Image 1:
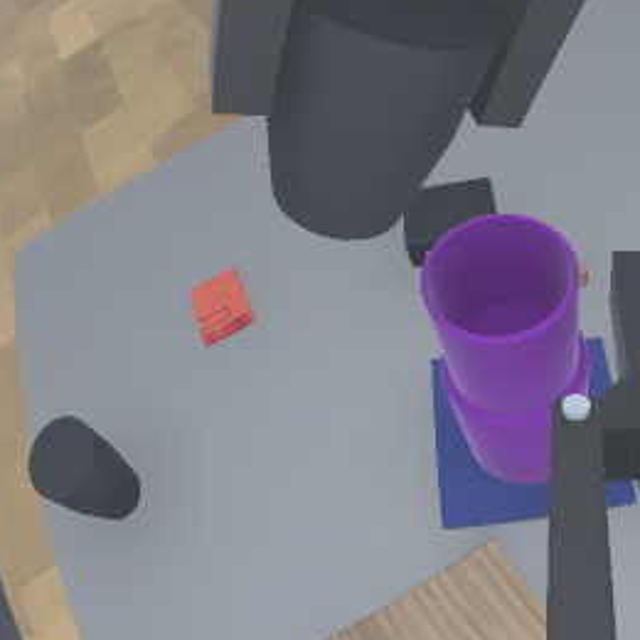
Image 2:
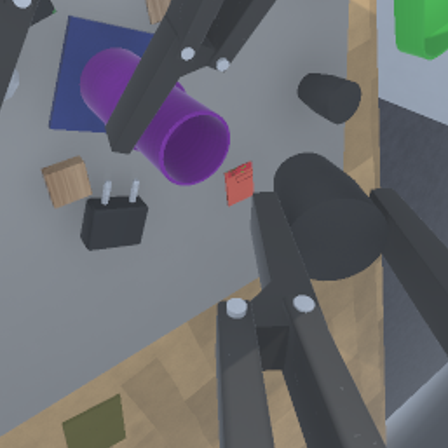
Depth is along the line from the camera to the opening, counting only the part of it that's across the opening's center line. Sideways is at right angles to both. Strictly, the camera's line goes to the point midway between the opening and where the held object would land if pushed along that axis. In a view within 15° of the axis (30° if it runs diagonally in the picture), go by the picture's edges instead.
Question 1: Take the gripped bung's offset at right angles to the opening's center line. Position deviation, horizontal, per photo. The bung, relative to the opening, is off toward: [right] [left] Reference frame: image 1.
Left

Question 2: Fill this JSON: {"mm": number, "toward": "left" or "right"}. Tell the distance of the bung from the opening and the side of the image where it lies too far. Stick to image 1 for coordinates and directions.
{"mm": 25, "toward": "left"}

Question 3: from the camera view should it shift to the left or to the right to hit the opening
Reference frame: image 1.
to the right

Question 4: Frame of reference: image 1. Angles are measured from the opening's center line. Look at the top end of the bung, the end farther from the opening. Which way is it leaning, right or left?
Right

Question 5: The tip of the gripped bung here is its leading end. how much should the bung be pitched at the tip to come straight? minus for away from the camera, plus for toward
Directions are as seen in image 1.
-2°

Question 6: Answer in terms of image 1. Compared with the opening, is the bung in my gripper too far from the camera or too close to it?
It's too close to the camera.

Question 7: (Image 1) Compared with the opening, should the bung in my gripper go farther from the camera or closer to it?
It should go farther from the camera.

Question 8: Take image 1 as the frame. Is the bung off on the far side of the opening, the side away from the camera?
No
